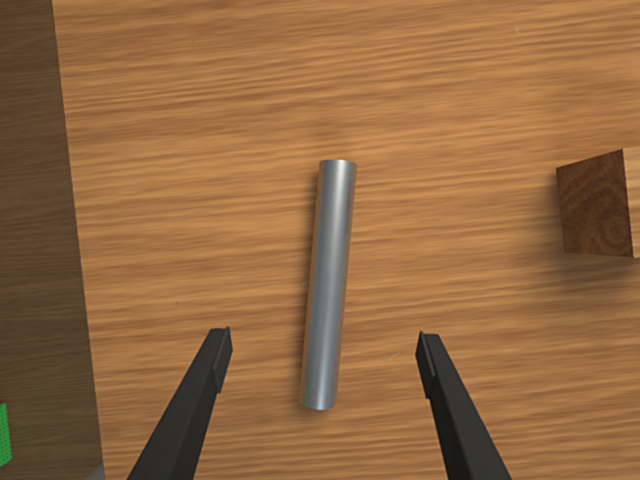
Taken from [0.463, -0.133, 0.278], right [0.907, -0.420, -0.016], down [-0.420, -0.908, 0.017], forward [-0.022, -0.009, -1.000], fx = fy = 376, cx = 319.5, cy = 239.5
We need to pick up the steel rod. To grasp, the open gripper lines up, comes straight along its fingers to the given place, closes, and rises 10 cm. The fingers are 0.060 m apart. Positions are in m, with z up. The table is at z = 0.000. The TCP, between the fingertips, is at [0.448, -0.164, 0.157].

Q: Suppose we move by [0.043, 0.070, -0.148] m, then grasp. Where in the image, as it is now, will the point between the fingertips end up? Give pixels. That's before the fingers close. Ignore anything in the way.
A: [338, 168]

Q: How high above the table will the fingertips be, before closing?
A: 0.010 m

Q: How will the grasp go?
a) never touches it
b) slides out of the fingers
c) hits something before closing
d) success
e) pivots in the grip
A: e

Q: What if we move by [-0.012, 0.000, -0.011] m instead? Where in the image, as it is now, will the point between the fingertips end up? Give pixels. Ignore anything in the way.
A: [292, 347]

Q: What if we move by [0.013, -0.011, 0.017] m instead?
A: [383, 373]

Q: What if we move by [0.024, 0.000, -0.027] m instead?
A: [379, 296]

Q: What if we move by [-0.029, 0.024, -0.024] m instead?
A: [229, 298]

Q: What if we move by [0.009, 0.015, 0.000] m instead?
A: [331, 286]

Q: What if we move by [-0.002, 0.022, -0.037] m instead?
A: [298, 269]
